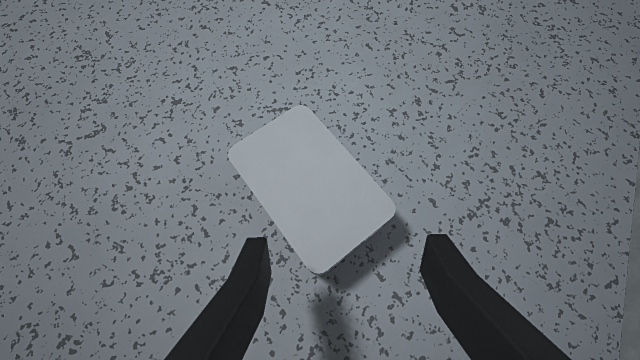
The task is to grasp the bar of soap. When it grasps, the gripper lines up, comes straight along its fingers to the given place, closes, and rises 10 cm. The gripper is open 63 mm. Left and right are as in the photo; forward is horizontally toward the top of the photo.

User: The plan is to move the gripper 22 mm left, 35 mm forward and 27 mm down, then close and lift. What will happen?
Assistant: A finger hits the bar of soap on the way in.
